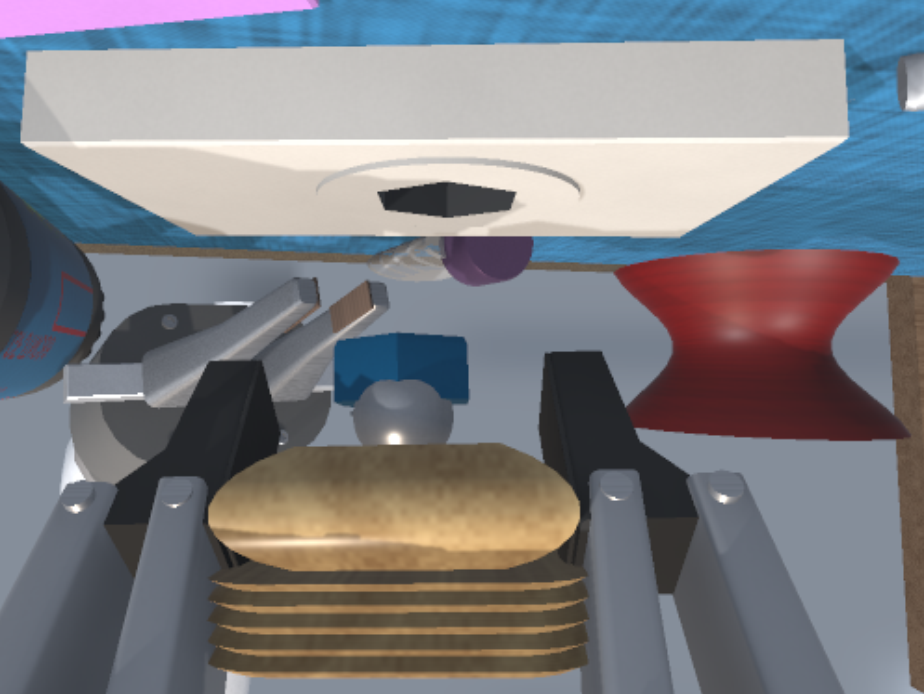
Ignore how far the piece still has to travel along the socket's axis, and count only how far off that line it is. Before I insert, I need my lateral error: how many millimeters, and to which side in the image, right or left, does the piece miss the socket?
7.8 mm, left

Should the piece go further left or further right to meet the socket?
right

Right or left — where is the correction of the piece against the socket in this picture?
Right

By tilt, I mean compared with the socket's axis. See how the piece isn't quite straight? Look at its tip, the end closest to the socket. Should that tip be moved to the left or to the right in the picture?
Right

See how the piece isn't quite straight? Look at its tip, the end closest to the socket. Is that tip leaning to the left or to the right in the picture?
Left

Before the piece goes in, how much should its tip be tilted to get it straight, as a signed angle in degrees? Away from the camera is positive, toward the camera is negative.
-7°

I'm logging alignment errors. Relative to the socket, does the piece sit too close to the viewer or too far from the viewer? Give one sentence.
It sits too far from the viewer.

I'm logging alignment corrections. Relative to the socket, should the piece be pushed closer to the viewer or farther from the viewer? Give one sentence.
It should be pushed closer to the viewer.

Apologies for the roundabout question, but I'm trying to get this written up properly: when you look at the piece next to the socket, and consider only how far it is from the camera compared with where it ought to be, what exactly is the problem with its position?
It's too far from the camera
